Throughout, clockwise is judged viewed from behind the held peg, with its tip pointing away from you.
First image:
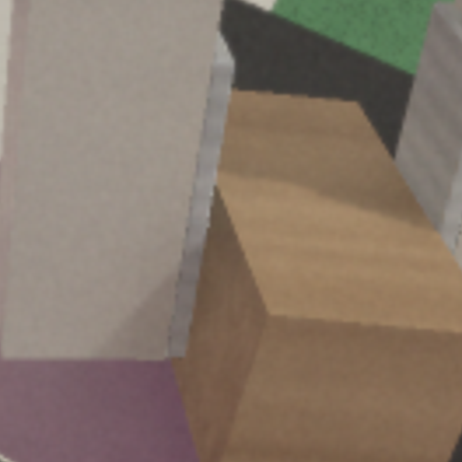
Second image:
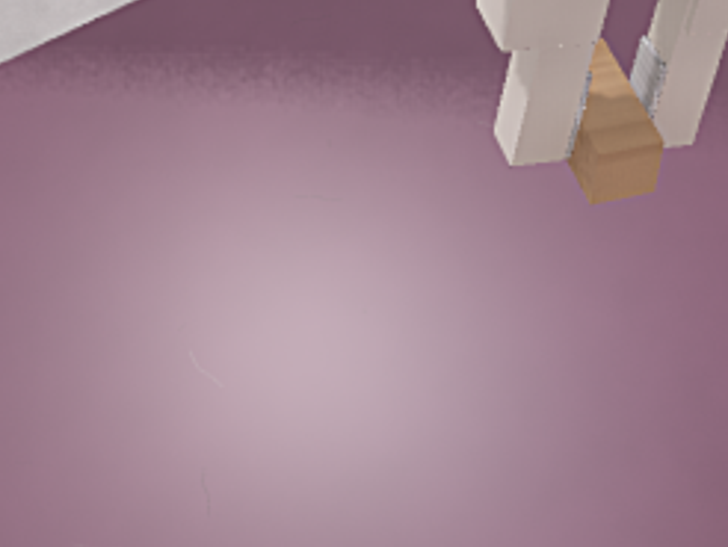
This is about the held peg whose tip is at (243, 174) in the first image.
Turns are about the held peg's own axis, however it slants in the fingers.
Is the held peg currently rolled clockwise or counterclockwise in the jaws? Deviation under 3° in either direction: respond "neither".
Clockwise

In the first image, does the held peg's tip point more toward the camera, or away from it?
Away
